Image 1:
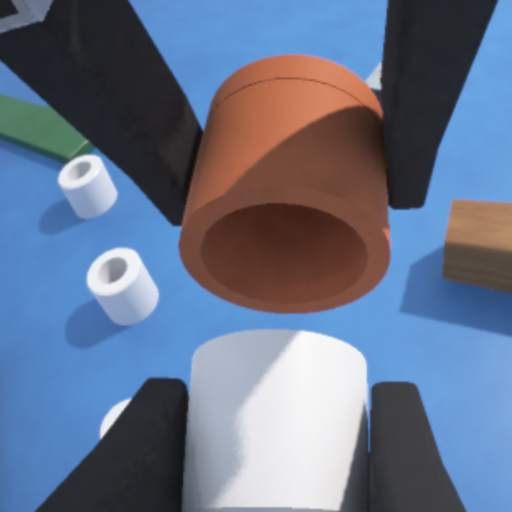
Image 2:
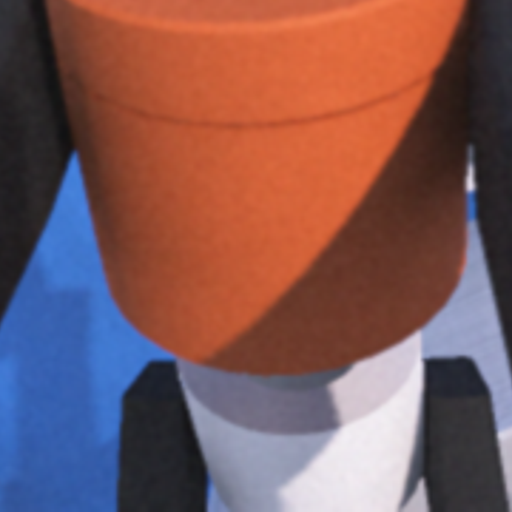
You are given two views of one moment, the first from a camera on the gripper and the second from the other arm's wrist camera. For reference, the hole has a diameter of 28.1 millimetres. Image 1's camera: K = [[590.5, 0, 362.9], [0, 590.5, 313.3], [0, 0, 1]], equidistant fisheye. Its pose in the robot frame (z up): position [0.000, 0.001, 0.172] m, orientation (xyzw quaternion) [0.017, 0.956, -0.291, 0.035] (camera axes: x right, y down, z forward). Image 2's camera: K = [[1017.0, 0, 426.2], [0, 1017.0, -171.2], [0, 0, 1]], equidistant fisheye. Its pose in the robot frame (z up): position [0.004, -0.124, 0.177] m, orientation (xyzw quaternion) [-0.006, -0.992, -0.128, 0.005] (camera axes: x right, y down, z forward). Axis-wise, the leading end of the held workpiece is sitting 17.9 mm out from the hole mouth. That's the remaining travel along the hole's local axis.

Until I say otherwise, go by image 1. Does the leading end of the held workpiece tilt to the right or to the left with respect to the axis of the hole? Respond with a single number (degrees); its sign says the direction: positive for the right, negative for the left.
-1
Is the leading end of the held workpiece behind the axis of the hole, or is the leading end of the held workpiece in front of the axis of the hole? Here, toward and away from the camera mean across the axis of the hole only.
behind
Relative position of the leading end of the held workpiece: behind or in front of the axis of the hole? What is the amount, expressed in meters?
0.004 m behind
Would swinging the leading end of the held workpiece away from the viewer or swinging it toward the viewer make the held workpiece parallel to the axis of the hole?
away
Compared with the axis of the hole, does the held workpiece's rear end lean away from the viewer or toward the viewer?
away
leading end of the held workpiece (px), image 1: (279, 367)
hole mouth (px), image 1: (283, 259)
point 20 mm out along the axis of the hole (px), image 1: (276, 367)
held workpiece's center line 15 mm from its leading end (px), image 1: (277, 460)
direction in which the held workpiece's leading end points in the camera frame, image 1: [-0.03, -0.89, 0.46]
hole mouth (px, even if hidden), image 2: (284, 243)
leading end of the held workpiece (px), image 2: (296, 337)
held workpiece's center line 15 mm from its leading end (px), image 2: (309, 414)
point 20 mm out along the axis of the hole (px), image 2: (300, 376)
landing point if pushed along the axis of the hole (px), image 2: (282, 216)
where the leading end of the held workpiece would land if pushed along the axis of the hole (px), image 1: (285, 273)
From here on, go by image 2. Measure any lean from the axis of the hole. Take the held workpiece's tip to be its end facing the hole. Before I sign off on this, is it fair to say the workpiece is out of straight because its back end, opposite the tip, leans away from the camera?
Yes
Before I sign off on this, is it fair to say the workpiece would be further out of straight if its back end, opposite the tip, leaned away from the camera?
Yes
